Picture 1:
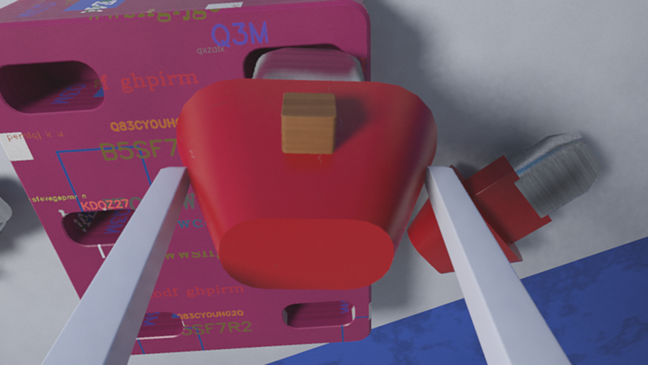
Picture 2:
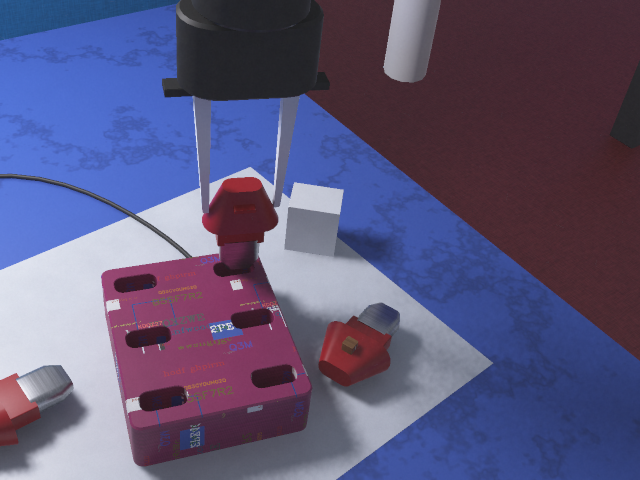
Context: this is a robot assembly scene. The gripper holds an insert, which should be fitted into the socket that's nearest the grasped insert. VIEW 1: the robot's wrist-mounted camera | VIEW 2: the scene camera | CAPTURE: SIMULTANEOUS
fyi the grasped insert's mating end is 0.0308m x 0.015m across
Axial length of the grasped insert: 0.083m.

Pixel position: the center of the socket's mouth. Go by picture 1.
(296, 72)
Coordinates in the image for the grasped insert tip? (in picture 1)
(309, 64)
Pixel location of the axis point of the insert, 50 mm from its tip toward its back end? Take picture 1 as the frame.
(308, 151)
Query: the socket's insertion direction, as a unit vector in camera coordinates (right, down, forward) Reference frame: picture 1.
[-0.03, -0.56, 0.83]
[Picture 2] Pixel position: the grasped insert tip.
(238, 264)
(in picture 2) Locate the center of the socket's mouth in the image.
(233, 267)
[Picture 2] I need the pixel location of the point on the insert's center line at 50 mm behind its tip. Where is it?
(240, 217)
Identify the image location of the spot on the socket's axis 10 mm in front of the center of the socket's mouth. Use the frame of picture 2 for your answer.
(234, 258)
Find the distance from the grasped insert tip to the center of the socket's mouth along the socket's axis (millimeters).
0 mm
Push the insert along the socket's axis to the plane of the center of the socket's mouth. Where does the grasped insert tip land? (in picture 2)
(238, 264)
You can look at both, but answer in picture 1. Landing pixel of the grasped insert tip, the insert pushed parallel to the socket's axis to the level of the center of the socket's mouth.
(309, 63)
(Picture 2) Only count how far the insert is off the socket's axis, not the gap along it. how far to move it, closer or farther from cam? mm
closer, 3 mm
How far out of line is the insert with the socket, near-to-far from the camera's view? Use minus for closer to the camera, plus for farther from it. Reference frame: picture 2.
+3 mm
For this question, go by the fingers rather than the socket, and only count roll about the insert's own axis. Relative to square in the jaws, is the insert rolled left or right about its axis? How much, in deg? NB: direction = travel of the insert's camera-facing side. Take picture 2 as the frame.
left, 1 degree
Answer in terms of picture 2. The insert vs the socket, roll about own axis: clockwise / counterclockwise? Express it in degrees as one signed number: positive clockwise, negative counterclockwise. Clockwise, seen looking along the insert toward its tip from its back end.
5
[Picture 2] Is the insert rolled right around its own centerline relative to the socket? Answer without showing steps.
no
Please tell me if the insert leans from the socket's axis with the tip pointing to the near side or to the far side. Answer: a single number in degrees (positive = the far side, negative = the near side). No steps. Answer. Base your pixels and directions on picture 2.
2
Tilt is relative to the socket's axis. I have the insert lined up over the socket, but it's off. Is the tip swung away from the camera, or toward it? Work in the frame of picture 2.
Away from the camera.
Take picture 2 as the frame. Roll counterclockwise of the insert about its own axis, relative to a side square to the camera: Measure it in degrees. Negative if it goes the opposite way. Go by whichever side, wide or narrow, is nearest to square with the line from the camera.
11
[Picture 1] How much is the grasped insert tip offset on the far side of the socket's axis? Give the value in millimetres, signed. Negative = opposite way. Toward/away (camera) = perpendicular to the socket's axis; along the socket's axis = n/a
-3
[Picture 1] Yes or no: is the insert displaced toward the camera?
Yes
